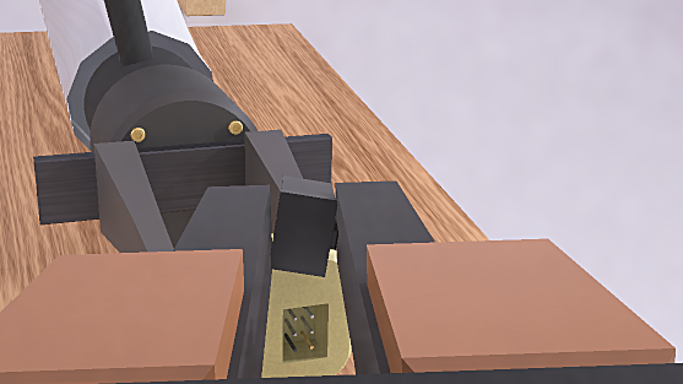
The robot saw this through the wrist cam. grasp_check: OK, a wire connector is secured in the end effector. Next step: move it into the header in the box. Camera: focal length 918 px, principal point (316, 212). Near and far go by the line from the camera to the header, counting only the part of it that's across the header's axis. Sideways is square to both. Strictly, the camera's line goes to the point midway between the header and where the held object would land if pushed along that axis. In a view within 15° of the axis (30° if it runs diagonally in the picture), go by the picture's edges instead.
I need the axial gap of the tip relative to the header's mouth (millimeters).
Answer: 4

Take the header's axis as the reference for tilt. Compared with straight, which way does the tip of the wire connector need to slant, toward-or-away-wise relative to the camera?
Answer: Toward the camera

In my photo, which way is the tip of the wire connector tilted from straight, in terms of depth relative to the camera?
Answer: Away from the camera

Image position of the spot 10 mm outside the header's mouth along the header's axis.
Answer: (319, 354)

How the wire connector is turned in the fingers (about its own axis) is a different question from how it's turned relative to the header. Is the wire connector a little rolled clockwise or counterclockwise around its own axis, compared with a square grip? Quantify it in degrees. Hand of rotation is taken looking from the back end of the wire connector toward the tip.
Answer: 11 deg clockwise

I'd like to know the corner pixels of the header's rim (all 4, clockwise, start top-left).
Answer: (282, 309), (328, 303), (327, 357), (282, 364)

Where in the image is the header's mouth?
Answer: (305, 333)

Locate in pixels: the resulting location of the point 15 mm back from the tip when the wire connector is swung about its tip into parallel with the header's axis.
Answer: (324, 235)

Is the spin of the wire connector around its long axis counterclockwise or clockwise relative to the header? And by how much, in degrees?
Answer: 10 deg clockwise

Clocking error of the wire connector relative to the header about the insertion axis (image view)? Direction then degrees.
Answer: CW 10 deg

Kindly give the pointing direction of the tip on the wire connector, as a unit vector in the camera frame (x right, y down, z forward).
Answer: [-0.02, -0.20, 0.98]

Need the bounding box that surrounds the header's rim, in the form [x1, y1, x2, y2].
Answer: [282, 303, 328, 364]

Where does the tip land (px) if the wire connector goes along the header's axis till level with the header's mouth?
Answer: (297, 204)

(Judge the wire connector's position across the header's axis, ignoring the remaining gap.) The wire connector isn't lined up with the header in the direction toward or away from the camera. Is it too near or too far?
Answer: Too near

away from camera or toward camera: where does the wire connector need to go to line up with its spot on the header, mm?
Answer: away from camera, 29 mm

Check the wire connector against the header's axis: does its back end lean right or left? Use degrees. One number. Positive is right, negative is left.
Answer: -9

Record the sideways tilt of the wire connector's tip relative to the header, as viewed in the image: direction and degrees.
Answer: Right, 9°

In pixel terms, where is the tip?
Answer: (302, 210)

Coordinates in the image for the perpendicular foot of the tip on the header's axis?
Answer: (310, 341)

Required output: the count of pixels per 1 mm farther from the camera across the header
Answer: 3.5
